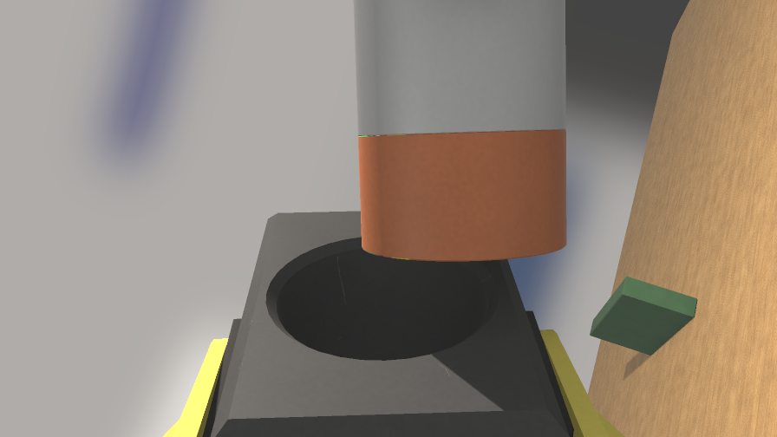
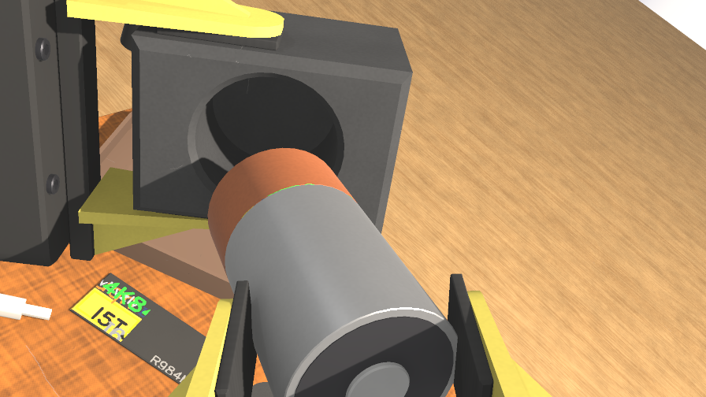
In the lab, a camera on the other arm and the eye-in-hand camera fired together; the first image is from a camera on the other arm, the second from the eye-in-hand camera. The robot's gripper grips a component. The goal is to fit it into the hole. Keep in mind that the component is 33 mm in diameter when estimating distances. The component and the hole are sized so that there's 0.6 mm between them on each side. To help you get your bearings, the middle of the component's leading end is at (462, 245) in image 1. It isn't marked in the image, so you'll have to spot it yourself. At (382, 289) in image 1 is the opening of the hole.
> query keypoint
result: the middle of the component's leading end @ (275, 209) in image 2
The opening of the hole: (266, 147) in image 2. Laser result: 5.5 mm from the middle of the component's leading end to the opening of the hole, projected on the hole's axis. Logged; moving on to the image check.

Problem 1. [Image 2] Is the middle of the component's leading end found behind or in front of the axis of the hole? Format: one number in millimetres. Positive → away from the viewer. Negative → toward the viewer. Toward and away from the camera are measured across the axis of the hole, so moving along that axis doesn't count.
13

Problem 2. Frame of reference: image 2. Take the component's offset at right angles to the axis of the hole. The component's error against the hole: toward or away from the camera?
Away
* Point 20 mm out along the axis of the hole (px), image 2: (258, 186)
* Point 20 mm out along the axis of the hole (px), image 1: (380, 175)
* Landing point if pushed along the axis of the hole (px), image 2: (277, 198)
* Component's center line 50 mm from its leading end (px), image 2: (352, 344)

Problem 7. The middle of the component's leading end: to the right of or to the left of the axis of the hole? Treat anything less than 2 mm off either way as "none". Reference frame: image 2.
Right
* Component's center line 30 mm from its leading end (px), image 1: (459, 58)
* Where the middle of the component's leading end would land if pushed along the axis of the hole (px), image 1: (461, 275)
